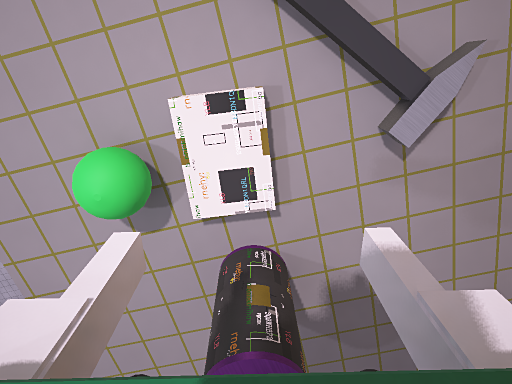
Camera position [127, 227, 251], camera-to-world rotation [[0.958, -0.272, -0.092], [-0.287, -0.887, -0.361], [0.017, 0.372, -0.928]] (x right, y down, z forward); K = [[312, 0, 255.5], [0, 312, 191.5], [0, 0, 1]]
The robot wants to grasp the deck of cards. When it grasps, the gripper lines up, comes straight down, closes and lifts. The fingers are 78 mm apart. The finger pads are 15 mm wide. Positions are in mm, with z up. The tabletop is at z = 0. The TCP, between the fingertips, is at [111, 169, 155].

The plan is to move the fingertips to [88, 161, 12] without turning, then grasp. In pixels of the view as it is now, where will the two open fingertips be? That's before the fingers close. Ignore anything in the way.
[178, 167] and [275, 166]

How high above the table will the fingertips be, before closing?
12 mm

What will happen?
It's held firmly, and lifts cleanly.

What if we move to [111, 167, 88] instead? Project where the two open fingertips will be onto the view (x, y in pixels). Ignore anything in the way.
[183, 187] and [322, 185]

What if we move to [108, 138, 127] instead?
[185, 271] and [347, 268]
